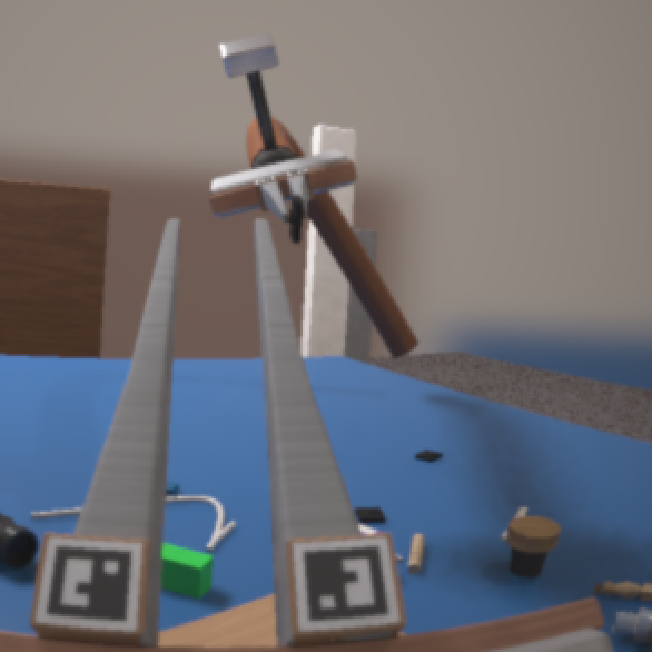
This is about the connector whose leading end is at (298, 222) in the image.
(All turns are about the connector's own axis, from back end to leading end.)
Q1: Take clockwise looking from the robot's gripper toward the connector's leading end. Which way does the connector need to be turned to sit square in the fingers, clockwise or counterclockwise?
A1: clockwise

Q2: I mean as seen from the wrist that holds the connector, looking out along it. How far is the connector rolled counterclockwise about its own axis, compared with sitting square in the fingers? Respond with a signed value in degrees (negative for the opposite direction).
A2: 17

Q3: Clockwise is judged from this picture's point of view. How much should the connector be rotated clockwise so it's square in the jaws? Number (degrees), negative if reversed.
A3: -17
